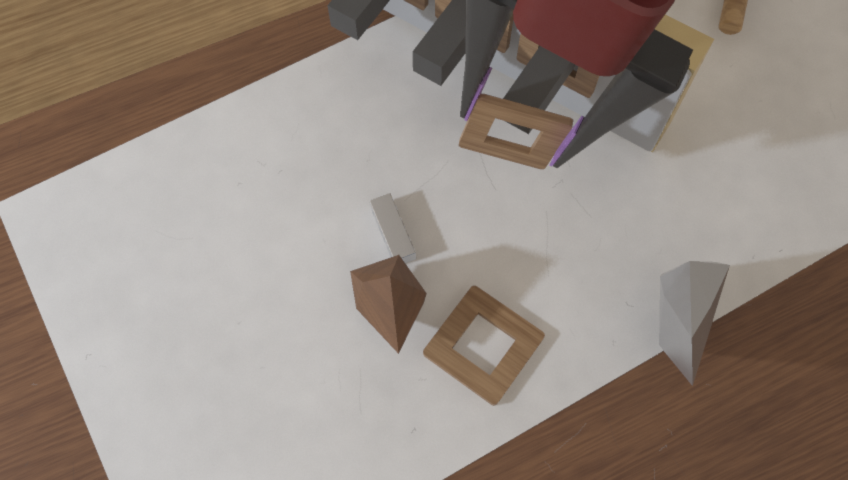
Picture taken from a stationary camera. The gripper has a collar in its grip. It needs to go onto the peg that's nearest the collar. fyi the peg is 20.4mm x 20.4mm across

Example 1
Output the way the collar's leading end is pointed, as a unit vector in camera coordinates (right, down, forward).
[0.21, -0.89, 0.40]
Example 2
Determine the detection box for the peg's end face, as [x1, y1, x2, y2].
[498, 100, 532, 134]
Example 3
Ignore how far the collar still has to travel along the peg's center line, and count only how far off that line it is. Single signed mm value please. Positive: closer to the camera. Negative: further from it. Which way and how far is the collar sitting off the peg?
13.1
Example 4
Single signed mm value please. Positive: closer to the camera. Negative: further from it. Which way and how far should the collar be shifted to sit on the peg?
-13.1
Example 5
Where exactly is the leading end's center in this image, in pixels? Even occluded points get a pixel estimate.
[514, 129]
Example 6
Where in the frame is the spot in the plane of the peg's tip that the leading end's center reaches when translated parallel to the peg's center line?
[526, 111]
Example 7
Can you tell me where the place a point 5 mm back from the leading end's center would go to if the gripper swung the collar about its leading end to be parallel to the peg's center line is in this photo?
[509, 136]
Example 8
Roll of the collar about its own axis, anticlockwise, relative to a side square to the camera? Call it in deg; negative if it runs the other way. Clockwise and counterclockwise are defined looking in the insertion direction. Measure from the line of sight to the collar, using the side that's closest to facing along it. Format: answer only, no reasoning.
-9.8
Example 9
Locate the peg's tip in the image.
[515, 117]
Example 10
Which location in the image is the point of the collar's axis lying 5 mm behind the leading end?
[512, 136]
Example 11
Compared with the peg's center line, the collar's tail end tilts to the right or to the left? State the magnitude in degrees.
Right, 20.1 deg
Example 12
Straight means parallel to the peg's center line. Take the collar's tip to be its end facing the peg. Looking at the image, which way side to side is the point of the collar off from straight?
Left
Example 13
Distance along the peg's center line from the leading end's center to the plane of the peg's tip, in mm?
13.5 mm
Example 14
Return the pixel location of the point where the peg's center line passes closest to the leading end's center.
[503, 134]
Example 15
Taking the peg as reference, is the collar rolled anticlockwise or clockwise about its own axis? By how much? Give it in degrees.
Clockwise, 9.5 deg
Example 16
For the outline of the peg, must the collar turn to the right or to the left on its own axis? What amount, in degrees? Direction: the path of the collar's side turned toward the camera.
Left, 9.5 deg
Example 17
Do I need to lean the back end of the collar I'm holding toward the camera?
No.
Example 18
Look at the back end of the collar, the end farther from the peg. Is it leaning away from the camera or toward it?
Toward it
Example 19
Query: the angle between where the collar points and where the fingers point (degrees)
85.4 deg
